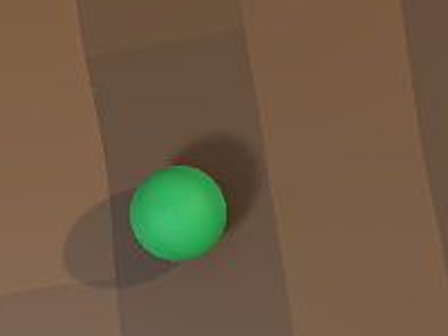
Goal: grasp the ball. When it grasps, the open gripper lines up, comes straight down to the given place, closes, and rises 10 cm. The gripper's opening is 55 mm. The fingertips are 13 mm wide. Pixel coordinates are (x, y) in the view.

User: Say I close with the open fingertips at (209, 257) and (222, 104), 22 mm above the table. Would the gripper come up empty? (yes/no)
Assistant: yes
